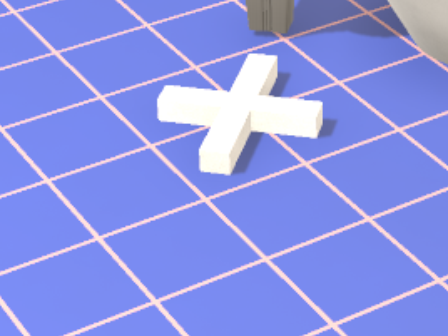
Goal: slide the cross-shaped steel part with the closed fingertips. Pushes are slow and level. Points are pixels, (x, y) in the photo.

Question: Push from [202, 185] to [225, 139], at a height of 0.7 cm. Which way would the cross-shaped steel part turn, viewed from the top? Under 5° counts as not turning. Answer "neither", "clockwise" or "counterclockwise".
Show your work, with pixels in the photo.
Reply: In the photo, it goes mostly up.
The center of mass is at [240, 111].
The push's line passes through the center of mass.
Pushing up, through the center of mass, slides it with almost no turn.
Answer: neither
